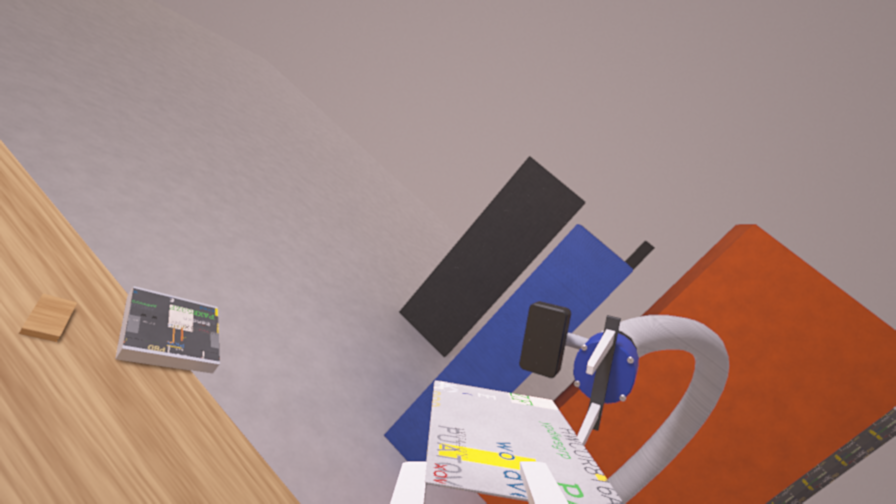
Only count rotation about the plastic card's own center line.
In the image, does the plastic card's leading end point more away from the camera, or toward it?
Away
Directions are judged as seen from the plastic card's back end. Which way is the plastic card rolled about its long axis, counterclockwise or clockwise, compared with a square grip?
Clockwise
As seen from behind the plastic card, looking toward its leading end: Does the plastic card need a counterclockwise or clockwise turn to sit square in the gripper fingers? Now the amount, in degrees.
Counterclockwise, 10 degrees
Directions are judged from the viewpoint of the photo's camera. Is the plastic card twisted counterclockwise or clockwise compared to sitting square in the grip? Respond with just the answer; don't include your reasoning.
Clockwise
